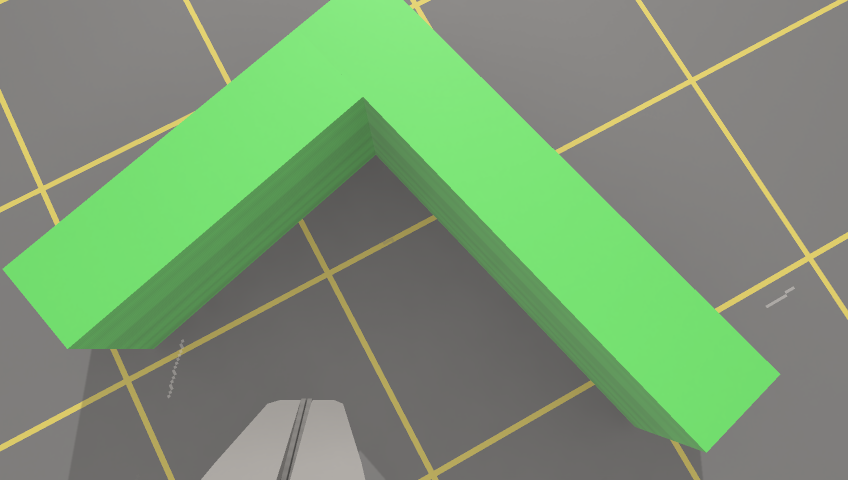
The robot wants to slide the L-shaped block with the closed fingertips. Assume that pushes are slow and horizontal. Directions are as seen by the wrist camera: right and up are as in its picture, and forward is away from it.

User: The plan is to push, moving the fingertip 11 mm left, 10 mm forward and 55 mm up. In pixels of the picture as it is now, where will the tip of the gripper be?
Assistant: [260, 100]

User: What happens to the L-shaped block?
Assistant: It slides, and turns clockwise by about 20° (seen from above).

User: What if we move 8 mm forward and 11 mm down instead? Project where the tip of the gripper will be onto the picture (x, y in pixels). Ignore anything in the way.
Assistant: [316, 457]

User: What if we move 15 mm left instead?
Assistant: [222, 408]

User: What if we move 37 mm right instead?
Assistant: [522, 408]
